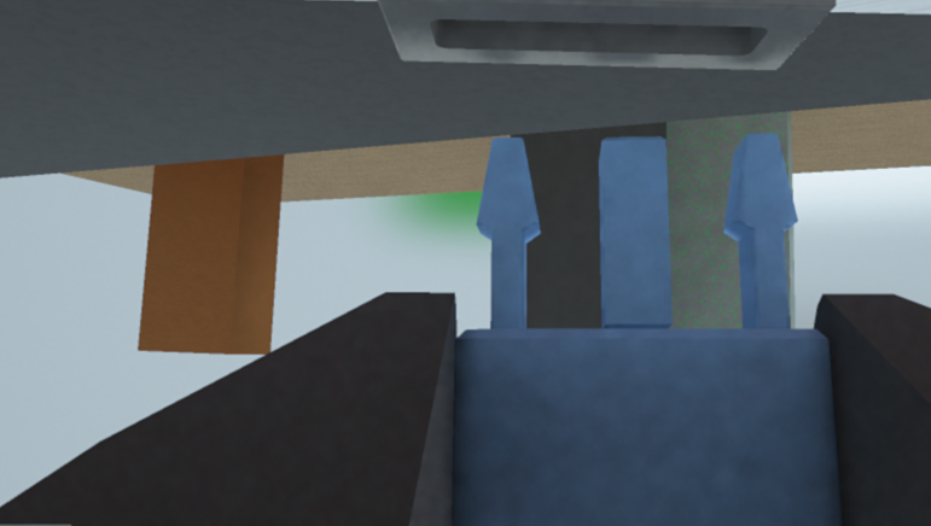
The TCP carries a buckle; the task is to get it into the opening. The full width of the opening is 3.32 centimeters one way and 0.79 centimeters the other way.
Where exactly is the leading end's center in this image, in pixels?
(630, 146)

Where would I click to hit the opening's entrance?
(595, 38)

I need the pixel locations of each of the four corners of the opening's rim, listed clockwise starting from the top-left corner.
(428, 18), (771, 27), (748, 56), (436, 48)

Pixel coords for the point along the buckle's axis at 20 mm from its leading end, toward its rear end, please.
(635, 333)

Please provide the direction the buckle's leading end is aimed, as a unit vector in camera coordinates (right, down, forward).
[0.00, -0.98, 0.20]

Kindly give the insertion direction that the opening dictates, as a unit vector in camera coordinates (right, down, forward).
[0.03, -0.99, 0.14]

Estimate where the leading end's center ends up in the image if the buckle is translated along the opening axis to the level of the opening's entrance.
(631, 58)

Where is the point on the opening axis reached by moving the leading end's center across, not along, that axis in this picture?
(594, 131)

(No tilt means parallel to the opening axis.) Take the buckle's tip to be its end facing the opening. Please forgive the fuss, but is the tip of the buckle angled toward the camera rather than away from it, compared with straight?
No

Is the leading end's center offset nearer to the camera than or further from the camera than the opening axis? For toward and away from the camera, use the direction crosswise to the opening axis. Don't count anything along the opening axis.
Further

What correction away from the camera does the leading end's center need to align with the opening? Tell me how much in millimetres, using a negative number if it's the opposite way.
-6.1

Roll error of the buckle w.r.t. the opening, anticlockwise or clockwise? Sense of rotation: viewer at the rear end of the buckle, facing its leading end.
Anticlockwise

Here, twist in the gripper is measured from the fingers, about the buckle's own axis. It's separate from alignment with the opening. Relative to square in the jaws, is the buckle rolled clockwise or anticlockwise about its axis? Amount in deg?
3 degrees anticlockwise

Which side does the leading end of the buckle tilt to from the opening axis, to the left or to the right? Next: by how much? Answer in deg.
2 degrees left

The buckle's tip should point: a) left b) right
b
